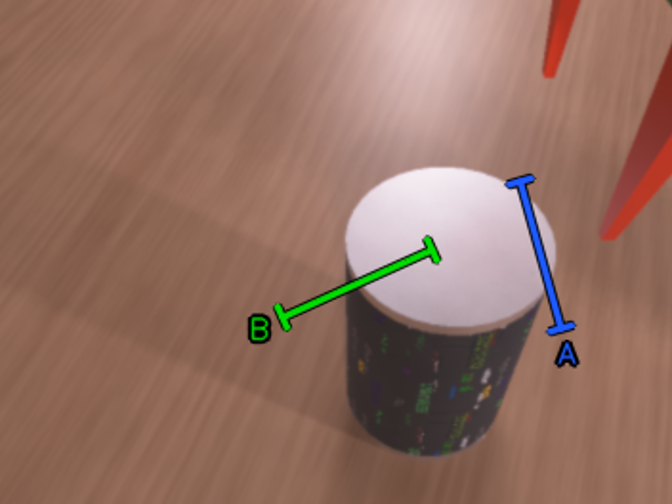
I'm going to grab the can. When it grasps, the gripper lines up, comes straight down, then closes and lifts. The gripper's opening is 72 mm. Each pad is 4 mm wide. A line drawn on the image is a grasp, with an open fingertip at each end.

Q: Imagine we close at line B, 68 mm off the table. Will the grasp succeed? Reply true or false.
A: false
